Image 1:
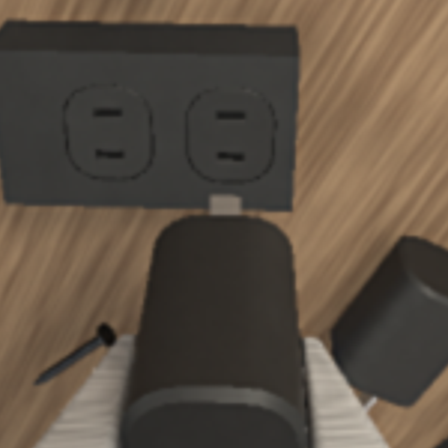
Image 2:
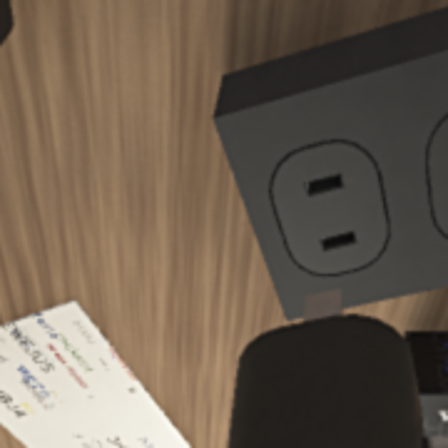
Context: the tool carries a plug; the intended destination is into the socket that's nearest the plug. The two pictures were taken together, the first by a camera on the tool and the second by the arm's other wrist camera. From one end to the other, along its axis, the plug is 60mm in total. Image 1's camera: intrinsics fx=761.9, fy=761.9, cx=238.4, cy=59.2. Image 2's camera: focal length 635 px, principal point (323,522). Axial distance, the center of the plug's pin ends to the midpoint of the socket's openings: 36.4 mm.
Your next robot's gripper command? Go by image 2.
It's lined up and straight, so push it straight in.
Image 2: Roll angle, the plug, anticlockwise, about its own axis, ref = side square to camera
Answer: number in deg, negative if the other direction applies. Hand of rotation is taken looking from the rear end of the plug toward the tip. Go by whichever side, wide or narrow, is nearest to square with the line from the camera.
+14
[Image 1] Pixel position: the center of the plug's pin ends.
(225,221)
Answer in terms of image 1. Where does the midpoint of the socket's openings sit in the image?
(230,137)
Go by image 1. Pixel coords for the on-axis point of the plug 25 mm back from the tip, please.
(221,302)
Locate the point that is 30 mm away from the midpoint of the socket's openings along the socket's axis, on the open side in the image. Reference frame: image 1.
(226,205)
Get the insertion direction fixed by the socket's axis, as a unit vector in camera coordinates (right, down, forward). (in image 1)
[0.03, -0.43, 0.90]
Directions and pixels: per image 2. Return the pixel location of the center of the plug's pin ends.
(332,324)
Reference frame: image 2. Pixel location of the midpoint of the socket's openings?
(331,214)
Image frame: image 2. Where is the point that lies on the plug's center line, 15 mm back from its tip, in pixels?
(332,382)
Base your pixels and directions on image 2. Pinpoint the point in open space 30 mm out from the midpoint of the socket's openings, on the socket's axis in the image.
(332,301)
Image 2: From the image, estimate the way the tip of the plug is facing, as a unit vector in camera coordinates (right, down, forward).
[0.01, -0.82, 0.57]
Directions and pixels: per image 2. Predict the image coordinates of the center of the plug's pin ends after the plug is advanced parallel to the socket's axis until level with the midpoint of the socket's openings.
(330,215)
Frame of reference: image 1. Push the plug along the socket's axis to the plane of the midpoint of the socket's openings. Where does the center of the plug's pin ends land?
(231,136)
